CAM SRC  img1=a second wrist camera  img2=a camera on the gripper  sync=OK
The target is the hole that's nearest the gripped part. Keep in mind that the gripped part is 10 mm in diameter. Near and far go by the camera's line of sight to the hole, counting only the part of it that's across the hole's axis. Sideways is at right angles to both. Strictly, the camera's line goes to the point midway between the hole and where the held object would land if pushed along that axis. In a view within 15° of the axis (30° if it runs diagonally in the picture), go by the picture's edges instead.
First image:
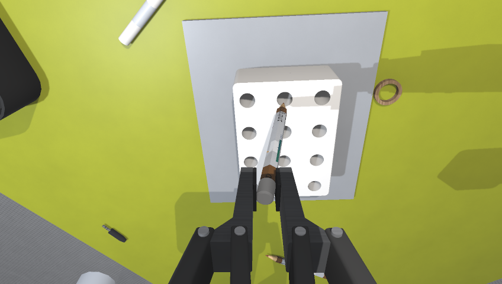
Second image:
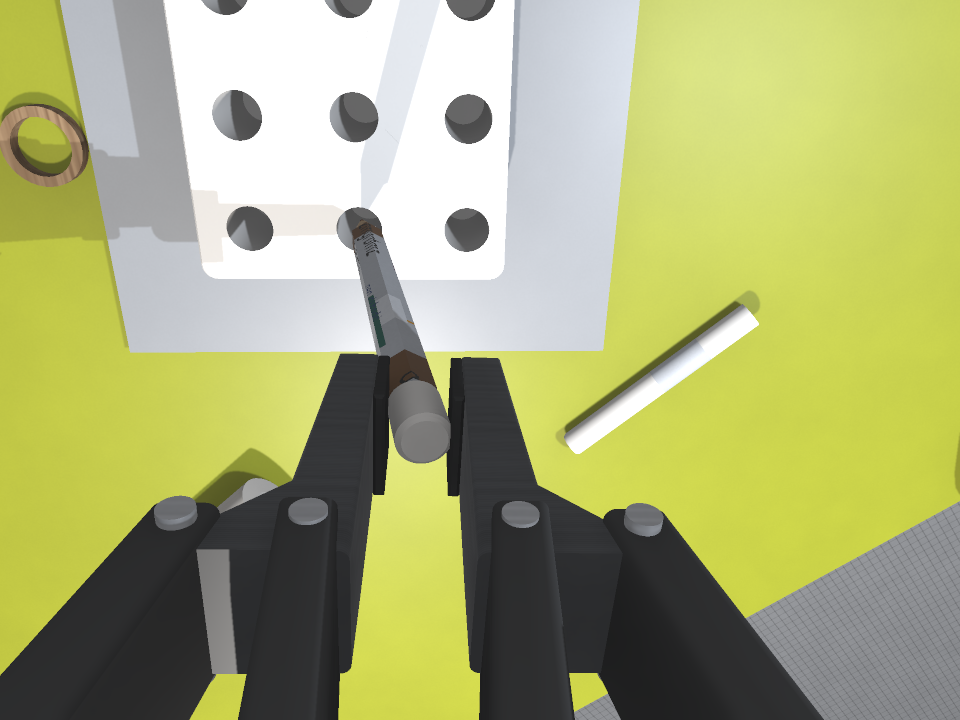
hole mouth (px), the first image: [284, 99]
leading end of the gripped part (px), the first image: [283, 103]
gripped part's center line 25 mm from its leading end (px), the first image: [281, 114]
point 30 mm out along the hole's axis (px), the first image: [287, 112]
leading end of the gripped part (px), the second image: [361, 220]
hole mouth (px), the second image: [359, 229]
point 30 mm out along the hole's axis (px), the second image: [350, 257]
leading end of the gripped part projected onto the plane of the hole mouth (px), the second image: [362, 219]
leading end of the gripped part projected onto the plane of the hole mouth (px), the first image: [283, 102]

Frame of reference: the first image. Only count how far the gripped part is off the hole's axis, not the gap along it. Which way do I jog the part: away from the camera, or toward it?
toward

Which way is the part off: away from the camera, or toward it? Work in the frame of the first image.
away

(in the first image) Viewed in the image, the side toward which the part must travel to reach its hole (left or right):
Right

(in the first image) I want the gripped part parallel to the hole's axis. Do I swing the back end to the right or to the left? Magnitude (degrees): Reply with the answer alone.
8.8° right

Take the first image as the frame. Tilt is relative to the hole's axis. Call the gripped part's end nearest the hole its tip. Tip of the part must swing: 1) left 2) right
1

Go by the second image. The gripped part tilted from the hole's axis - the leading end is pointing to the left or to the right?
left

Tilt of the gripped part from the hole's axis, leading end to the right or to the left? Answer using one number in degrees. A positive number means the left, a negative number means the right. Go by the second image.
8.7
